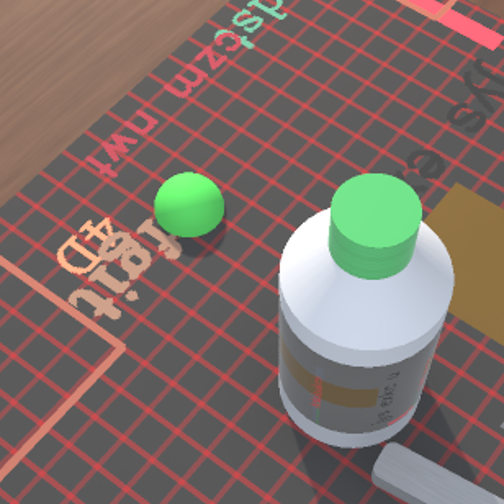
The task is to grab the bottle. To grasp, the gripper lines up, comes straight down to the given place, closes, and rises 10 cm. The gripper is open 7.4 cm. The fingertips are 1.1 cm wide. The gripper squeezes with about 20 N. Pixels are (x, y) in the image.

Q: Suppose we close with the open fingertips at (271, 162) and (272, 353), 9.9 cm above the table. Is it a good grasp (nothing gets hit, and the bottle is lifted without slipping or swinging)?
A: No.
